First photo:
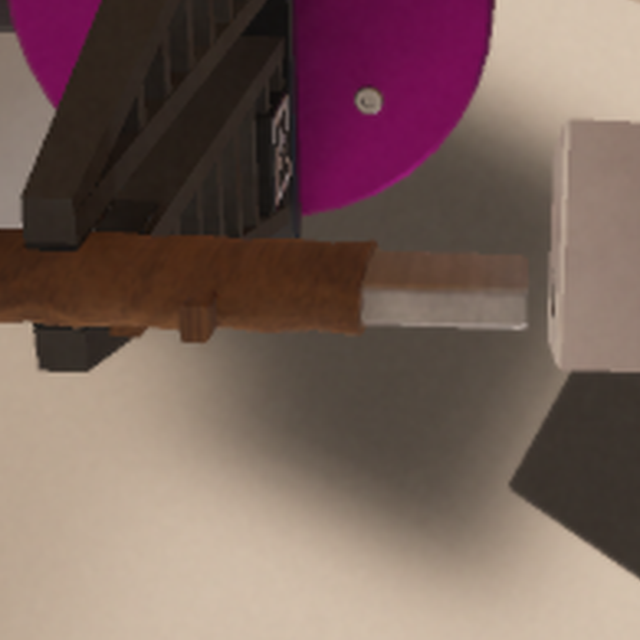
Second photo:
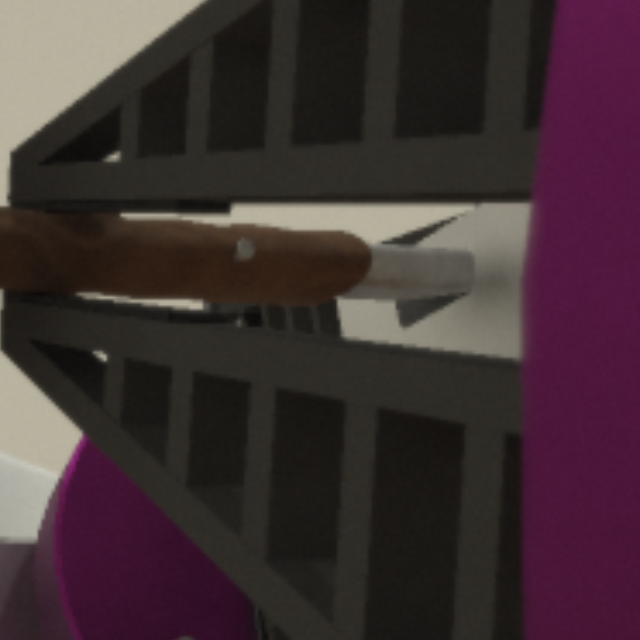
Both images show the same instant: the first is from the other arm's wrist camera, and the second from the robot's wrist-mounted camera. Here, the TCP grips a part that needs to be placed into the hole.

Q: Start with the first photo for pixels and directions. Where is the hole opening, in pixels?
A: (553, 293)
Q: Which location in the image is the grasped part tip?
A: (527, 291)
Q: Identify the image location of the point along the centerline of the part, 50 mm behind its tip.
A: (36, 275)
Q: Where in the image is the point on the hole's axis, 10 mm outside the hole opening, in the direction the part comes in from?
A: (455, 290)
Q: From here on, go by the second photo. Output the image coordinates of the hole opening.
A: (433, 290)
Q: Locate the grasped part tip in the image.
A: (436, 276)
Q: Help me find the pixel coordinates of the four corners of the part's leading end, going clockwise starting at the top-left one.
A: (399, 263), (474, 250), (475, 291), (400, 301)
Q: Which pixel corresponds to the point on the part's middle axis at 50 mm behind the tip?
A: (14, 251)
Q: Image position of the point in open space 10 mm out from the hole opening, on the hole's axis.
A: (358, 286)
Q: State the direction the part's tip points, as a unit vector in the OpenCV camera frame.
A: [0.91, 0.05, 0.41]
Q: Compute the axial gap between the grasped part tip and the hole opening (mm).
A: 3 mm
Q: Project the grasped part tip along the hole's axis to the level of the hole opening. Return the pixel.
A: (456, 277)
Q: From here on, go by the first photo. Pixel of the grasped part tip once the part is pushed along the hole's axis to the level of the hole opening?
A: (552, 292)
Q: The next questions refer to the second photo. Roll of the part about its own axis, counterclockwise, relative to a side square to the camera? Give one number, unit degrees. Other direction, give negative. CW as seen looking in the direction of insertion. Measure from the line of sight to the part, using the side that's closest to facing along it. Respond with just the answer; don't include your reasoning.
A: 8
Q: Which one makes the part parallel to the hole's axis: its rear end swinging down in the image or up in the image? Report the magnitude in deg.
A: 0 degrees
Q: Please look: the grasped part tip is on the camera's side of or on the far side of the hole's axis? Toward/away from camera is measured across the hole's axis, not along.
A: camera's side
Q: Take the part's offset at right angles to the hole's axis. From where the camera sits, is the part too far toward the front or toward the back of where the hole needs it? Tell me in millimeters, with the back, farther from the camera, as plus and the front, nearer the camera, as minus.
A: -4 mm
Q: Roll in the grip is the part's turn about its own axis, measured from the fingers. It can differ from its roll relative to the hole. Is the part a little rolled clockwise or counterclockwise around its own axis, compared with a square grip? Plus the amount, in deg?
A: counterclockwise, 8 degrees
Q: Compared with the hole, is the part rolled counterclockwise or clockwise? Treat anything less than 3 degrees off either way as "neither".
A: clockwise
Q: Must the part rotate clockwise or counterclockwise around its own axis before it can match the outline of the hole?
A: counterclockwise
